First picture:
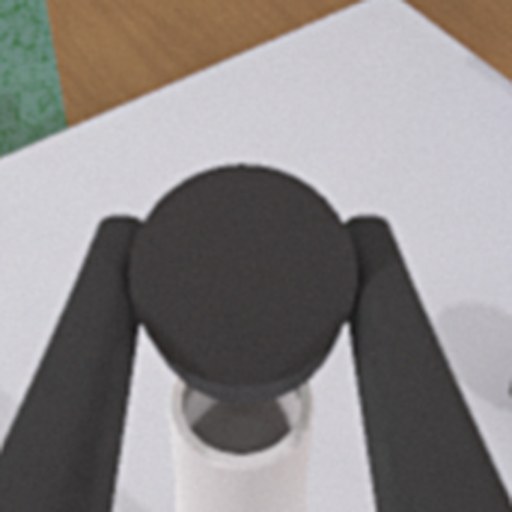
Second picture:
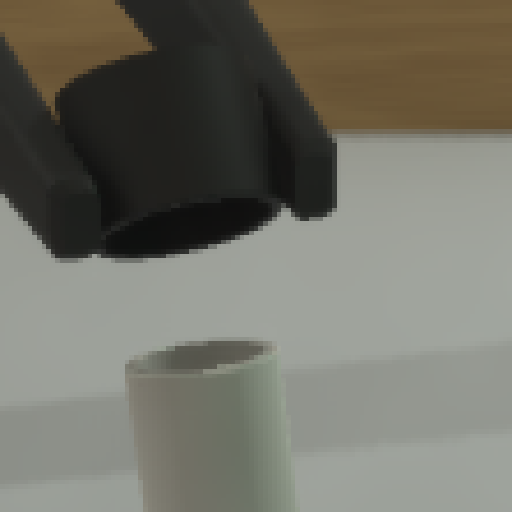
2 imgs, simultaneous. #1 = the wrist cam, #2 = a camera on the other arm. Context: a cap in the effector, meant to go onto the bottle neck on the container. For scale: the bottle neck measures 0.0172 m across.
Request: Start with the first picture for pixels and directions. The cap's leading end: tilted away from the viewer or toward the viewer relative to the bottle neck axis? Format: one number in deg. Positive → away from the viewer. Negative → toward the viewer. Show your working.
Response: If it were straight, the cap would be seen about 36° from end-on
It's seen about 11° from end-on
Its rear end leans 36 - 11 = 25° toward the viewer, so its leading end points away from the viewer
So: 25

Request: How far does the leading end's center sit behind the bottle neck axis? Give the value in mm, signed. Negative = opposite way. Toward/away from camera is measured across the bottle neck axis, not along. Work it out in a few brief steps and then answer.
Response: The first picture: leading end at (244, 303), bottle neck at (241, 399)
The second picture: leading end at (187, 228), bottle neck at (200, 356)
Let g be the gap along the axis, d the offset away from the first picture's camera, and s the offset to the right in the first picture
s ≈ 0.4 mm
In the first picture it looks 10.2 mm out along the axis: 0.51 g + 0.86 d = 10.2
In the second picture it looks 13.6 mm out along the axis: 0.98 g - 0.2 d - 0.06 s = 13.6
Solving: g = 14.6 mm, d = 3.2 mm
So: 3.2

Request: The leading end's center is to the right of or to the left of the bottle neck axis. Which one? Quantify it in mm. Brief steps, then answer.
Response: Leading end at (244, 303), bottle neck at (241, 399)
Gap along the axis ≈ 14.6 mm
Pushed straight on, it lands at (244, 375)
Its miss has a component of 3.7 px to the right
Scale that way ≈ 8.44 px/mm
Offset = 3.7 / 8.44 = 0.4 mm
So: 0.4 mm right
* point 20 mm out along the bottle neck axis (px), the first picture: (240, 298)
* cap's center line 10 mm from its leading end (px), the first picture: (243, 284)
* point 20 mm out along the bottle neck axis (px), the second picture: (175, 173)
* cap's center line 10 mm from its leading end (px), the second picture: (165, 138)
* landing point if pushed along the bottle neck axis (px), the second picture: (205, 362)
